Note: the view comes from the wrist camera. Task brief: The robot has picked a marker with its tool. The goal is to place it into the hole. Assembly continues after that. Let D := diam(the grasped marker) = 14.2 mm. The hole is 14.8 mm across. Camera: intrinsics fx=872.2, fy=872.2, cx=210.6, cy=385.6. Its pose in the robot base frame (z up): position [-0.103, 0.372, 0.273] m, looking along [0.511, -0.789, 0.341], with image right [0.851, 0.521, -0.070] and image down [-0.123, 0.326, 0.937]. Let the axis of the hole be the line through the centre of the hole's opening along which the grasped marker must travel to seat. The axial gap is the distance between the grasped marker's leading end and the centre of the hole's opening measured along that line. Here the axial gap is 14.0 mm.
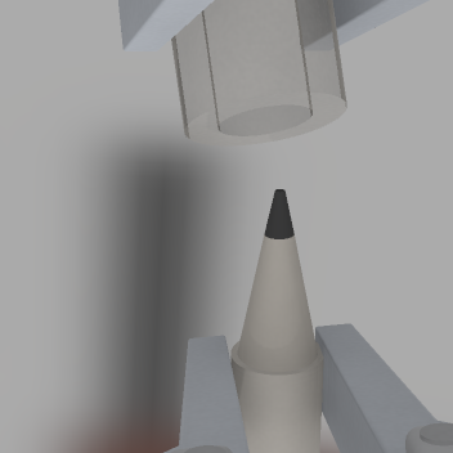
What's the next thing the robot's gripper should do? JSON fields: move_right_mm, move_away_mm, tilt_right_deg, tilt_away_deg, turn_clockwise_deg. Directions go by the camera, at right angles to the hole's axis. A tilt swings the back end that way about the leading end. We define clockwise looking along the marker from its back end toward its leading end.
{"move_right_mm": -0.8, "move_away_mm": 15.4, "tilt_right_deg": 9, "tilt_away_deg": -29, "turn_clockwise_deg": 0}
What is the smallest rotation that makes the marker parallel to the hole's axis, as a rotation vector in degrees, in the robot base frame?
[-28, -9, 4]
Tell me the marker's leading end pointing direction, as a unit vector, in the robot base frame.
[-0.17, 0.10, -0.98]
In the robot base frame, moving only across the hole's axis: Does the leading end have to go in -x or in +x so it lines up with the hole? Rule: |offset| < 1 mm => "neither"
+x
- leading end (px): x=280, y=190
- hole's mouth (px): x=265, y=121
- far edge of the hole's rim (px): x=267, y=134
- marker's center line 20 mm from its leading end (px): x=277, y=321
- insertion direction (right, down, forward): [-0.14, -0.99, -0.01]
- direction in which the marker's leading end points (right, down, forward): [-0.02, -0.87, -0.50]
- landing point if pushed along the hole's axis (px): x=266, y=89
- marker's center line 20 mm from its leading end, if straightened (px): x=300, y=334
